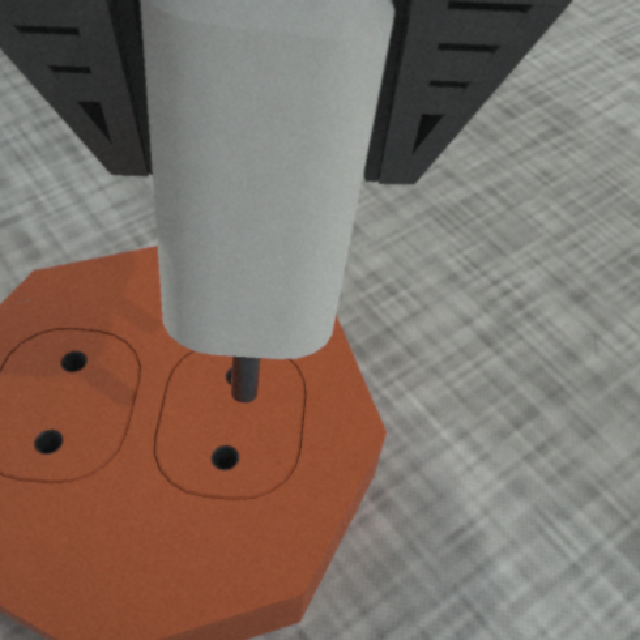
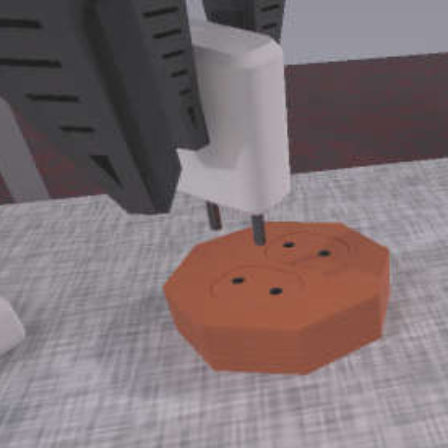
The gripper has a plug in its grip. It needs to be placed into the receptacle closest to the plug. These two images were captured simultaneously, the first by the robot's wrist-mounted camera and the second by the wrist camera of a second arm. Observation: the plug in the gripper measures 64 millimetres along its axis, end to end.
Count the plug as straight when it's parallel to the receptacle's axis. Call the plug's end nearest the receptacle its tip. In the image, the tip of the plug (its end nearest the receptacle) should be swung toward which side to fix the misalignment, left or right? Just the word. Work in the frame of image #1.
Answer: right
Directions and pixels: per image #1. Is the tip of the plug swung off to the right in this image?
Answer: No.
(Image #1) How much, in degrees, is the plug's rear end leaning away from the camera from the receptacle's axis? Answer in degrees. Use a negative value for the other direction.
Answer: 8
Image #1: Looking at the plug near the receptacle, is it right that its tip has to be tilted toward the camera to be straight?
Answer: No
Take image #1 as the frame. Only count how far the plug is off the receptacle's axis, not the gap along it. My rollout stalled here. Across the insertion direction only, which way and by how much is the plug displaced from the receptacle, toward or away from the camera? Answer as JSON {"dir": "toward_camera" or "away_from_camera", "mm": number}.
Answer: {"dir": "toward_camera", "mm": 1}
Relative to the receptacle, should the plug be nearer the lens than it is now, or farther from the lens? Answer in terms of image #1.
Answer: Farther
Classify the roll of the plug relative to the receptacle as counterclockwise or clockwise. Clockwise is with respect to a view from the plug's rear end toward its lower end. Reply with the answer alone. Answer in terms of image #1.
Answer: Counterclockwise
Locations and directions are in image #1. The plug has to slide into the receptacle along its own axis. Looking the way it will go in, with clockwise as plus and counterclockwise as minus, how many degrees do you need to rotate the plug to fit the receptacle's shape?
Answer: +5°
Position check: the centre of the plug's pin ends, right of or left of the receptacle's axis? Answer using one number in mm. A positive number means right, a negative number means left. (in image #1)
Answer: 4
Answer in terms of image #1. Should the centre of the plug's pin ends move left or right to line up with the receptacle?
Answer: Left
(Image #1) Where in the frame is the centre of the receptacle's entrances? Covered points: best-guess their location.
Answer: (232, 415)
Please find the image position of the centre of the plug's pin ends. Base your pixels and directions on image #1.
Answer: (246, 352)
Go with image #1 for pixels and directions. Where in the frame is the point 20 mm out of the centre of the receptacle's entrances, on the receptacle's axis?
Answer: (226, 359)
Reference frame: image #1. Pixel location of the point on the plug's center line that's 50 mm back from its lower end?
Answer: (265, 62)
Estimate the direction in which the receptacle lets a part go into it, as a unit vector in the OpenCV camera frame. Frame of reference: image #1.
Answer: [-0.05, 0.53, 0.85]
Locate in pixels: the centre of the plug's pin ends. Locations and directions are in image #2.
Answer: (238, 235)
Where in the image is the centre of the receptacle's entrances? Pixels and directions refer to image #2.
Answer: (256, 285)
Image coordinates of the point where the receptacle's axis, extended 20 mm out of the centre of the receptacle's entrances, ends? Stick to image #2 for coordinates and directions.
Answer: (246, 239)
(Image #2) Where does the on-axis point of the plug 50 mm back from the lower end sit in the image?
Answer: (216, 89)
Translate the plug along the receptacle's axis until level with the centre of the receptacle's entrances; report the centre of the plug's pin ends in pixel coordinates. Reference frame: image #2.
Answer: (250, 290)
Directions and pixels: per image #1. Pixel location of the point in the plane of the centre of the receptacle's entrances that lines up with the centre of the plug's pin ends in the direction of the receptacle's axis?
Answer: (250, 418)
